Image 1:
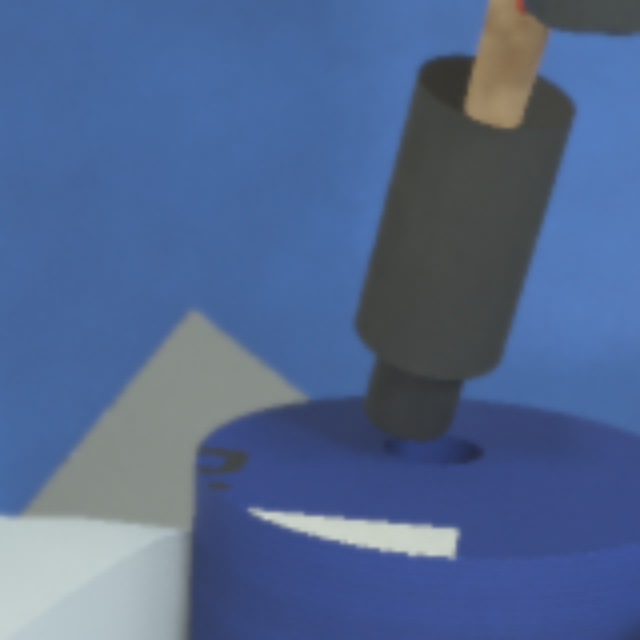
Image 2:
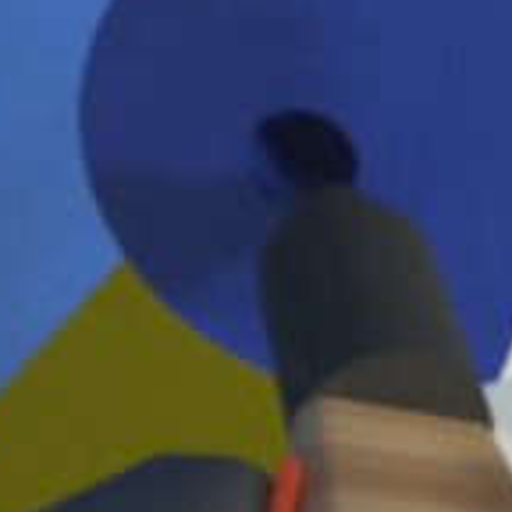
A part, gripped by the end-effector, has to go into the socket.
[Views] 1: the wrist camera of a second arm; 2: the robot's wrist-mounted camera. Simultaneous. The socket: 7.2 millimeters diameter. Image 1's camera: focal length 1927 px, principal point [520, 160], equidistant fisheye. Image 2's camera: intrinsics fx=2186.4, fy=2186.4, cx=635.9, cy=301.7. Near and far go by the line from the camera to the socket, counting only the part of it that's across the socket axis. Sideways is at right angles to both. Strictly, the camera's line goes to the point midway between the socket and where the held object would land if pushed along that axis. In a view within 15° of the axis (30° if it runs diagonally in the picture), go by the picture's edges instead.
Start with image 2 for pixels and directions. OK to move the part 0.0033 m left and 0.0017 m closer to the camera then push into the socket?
No. Tilt the part's tail end 15 degrees left and 12 degrees farther from the camera, pivoting on its leading end. Then make that move, and push it straight in.
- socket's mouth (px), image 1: [433, 449]
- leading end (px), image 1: [406, 415]
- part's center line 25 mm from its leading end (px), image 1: [496, 95]
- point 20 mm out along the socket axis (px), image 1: [453, 173]
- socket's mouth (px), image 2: [300, 161]
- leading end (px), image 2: [331, 229]
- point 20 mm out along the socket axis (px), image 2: [222, 341]
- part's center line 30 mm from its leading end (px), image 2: [408, 489]
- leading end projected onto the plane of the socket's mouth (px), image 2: [342, 202]
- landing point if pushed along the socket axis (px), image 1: [403, 460]
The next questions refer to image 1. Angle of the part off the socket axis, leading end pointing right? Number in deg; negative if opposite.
-10
